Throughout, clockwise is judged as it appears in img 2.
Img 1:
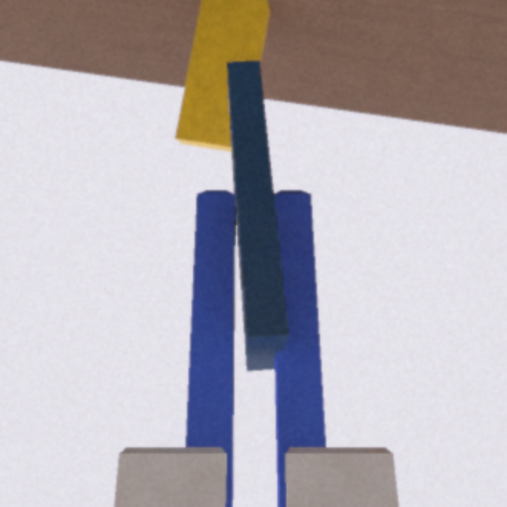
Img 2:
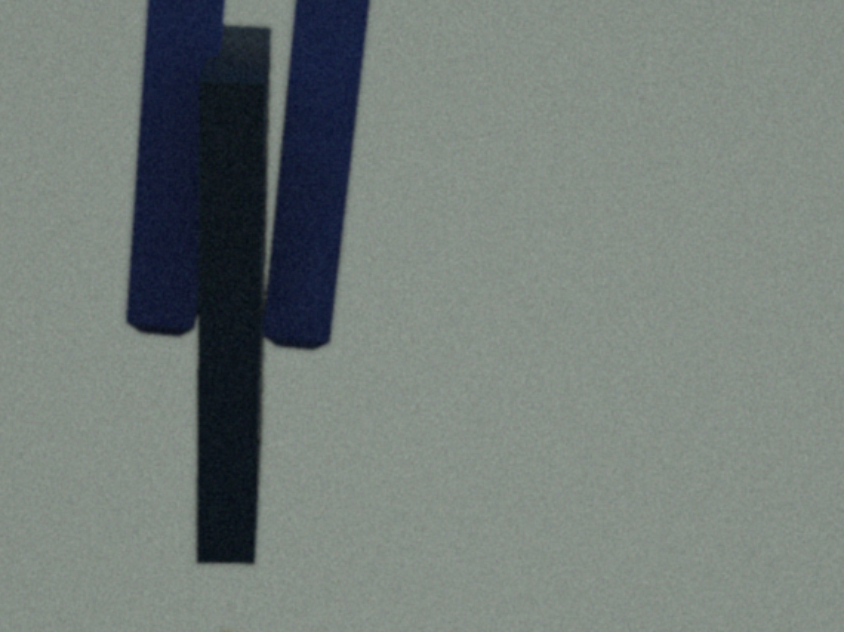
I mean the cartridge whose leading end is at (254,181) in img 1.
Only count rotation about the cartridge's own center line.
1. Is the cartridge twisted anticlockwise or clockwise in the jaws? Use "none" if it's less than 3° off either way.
anticlockwise
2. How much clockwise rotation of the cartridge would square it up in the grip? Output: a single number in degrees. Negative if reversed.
4
